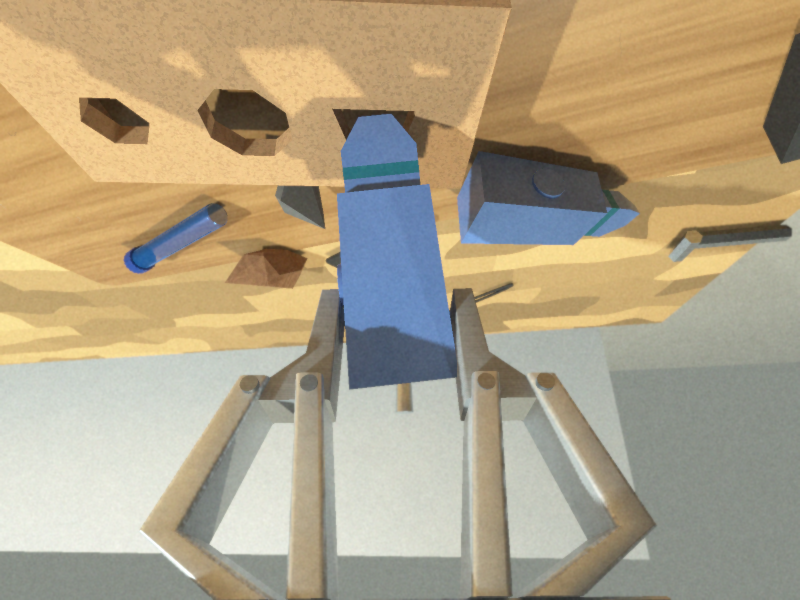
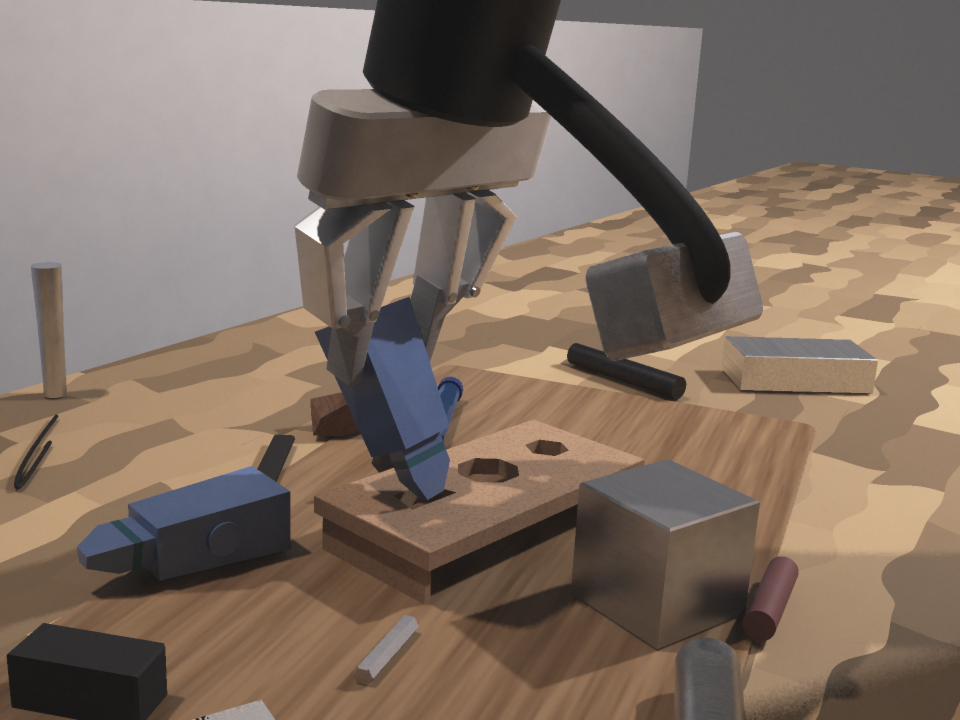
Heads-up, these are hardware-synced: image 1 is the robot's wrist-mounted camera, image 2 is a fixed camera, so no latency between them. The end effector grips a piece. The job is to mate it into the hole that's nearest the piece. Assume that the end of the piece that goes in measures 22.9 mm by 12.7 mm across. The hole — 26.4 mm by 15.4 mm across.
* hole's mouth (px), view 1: (374, 129)
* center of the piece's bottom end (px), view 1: (375, 119)
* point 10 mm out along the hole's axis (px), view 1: (374, 152)
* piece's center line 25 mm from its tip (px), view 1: (383, 198)
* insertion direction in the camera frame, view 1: [-0.01, -0.92, 0.40]
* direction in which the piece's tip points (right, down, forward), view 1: [-0.11, -0.99, -0.04]
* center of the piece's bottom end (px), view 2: (431, 496)
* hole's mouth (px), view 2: (422, 495)
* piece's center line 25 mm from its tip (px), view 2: (410, 440)
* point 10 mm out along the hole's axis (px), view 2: (422, 473)
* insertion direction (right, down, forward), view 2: [-0.05, 0.95, 0.30]
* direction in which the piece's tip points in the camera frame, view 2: [0.35, 0.93, 0.07]
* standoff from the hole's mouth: 2 mm
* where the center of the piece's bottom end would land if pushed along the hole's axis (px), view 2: (431, 499)
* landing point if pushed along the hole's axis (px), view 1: (375, 115)
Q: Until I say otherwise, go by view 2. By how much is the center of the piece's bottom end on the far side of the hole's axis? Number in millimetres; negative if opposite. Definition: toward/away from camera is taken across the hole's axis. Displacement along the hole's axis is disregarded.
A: -4
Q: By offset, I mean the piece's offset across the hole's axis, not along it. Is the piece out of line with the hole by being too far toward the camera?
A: Yes
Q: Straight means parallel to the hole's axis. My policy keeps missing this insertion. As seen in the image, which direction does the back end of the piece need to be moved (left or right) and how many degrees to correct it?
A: Right, 23 degrees
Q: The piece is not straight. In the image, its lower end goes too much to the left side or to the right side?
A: right
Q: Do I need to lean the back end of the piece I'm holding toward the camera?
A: Yes.
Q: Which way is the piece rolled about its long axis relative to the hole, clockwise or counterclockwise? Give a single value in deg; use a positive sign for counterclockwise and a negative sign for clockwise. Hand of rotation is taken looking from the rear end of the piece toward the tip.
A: 3
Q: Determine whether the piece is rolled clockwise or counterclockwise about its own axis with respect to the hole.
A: counterclockwise
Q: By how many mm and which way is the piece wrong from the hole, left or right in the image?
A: 4 mm right
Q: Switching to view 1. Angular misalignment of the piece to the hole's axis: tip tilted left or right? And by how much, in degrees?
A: 7 deg left
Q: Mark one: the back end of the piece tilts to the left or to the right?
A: right
